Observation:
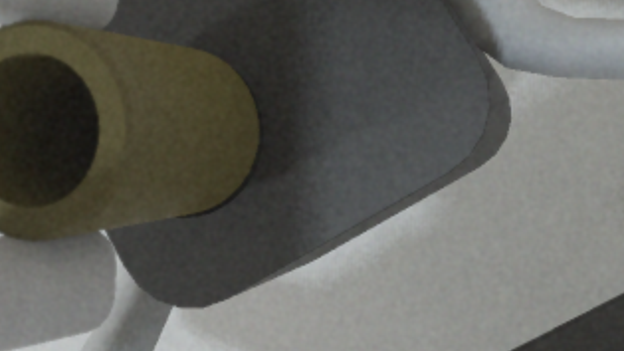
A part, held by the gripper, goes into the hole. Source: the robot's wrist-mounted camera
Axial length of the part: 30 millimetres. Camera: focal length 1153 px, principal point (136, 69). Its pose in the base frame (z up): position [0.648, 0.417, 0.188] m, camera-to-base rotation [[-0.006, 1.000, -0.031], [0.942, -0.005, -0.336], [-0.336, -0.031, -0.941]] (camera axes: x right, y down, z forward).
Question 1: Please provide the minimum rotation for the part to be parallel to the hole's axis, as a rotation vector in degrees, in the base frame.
[-2, -1, 0]
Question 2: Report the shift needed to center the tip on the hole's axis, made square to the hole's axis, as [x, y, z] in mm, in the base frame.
[0.3, -0.9, 0.0]
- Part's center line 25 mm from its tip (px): (59, 130)
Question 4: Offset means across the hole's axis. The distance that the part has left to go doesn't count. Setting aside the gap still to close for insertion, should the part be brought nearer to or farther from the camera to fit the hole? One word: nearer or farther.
farther
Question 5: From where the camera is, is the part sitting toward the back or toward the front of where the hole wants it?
front
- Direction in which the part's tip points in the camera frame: [0.39, 0.05, 0.92]
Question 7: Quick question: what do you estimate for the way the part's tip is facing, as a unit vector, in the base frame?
[0.02, 0.05, -1.00]
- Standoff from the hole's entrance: 3.6 mm
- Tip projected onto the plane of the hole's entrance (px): (190, 131)
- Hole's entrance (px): (181, 133)
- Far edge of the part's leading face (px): (103, 127)
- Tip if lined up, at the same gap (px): (169, 133)
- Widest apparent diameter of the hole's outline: 168 px
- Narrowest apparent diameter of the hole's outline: 158 px
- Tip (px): (178, 130)
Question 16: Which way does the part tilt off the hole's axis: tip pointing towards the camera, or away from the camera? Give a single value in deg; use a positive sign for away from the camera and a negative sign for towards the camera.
-2
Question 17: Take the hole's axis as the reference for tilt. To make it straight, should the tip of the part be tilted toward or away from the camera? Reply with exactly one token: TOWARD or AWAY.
AWAY
